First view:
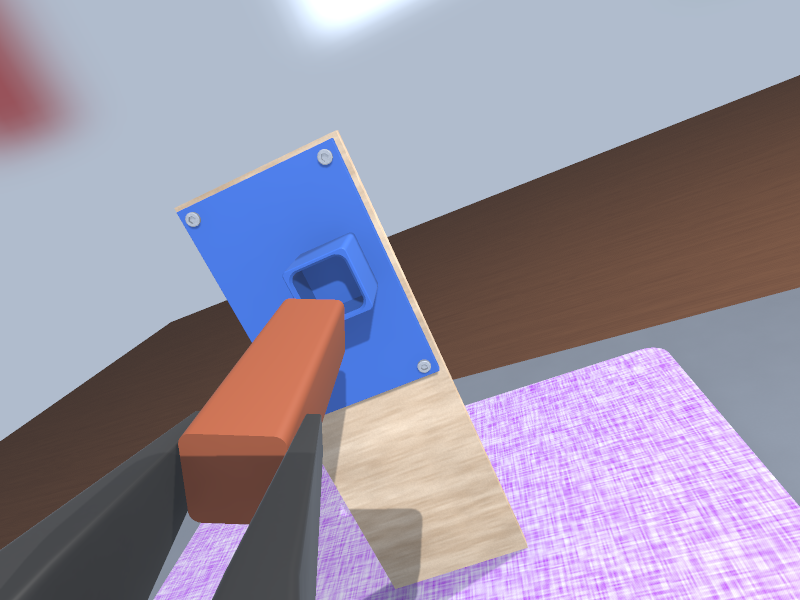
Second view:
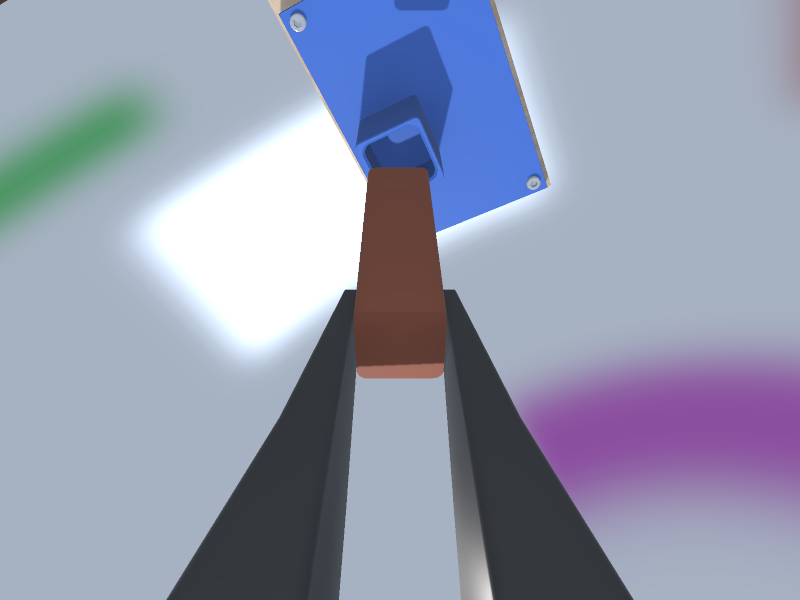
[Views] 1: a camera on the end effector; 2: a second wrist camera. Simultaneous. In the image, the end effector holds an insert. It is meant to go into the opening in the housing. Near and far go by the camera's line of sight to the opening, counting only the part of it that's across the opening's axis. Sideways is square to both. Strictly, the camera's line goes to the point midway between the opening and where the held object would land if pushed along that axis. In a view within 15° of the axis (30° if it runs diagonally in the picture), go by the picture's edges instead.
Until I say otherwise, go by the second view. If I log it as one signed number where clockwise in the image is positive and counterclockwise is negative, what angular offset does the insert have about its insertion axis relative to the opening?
25°
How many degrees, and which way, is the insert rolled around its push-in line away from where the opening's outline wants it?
25° clockwise.
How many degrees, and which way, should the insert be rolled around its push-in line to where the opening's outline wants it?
25° counterclockwise.
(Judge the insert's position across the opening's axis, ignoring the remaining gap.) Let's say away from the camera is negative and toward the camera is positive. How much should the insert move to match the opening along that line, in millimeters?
-1.7 mm
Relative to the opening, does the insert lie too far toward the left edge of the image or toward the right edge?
It lies too far toward the left edge.
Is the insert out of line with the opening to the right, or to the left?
left
